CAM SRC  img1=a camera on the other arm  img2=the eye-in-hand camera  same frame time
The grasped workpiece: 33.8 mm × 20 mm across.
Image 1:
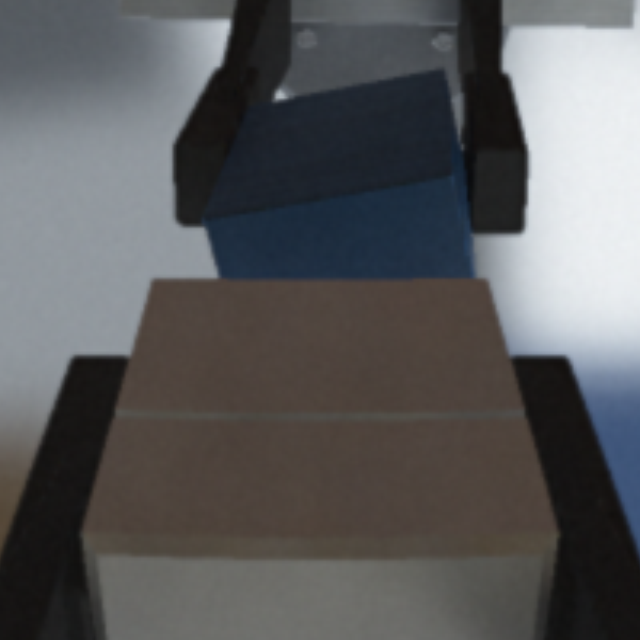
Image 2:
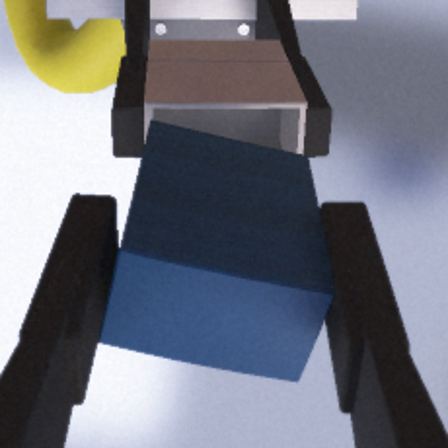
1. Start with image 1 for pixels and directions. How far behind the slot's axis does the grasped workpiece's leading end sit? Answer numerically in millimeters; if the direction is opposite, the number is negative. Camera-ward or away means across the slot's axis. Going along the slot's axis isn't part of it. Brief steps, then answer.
Image 1: leading end at [341, 264], slot at [320, 370]
Image 2: leading end at [218, 178], slot at [224, 149]
Let g be the gap along the axis, d the offset away from image 1's camera, and s the offset to the right in image 1
s ≈ 2.9 mm
In image 1 it looks 14.2 mm out along the axis: 0.51 g - 0.86 d + 0.02 s = 14.2
In image 2 it looks 5.8 mm out along the axis: 0.45 g + 0.88 d - 0.16 s = 5.8
Solving: g = 21.3 mm, d = -3.8 mm
=> -3.8

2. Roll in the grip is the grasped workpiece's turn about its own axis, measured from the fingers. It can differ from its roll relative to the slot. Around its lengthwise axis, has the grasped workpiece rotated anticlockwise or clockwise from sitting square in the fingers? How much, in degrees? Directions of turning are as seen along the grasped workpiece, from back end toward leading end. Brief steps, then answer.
Across its leading end, its midline runs from [222, 284] to [463, 242]
Square in the fingers, that would run from [219, 260] to [465, 267]
So it's rolled about 13° clockwise
=> clockwise, 13°

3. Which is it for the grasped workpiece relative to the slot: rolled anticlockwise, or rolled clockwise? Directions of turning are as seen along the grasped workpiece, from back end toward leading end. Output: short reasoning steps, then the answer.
Across its leading end, its midline runs from [222, 284] to [463, 242]
Matched to the slot, that would run from [219, 260] to [465, 267]
So it's rolled about 13° clockwise
=> clockwise

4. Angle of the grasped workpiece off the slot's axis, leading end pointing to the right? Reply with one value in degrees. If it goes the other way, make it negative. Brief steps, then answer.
Leading end at [341, 264]
30 mm back along its center line: [352, 181]
If it were straight, that would be at [338, 181]
The difference has a component of 14.4 px to the right
At about 6.43 px/mm, that's 14.4 / 6.43 = 2.2 mm
Its back end leans asin(2.2 / 30) = 4° that way, so its leading end points to the left
=> -4

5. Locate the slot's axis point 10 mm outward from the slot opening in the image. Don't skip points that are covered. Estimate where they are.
[320, 330]

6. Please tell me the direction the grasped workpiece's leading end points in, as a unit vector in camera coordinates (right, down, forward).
[-0.07, 0.25, -0.96]

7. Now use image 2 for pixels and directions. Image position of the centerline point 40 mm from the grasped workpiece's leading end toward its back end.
[214, 290]

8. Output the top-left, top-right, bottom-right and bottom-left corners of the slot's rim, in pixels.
[150, 108], [300, 108], [294, 187], [151, 188]

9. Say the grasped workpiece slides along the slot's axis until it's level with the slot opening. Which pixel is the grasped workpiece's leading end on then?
[213, 135]

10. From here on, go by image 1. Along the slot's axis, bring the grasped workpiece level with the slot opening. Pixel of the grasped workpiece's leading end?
[344, 343]

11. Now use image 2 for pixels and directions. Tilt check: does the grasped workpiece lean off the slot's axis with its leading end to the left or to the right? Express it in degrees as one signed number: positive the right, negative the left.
4

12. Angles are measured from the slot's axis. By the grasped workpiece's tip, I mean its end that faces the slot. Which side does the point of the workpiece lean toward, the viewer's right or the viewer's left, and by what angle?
The viewer's right, 4°
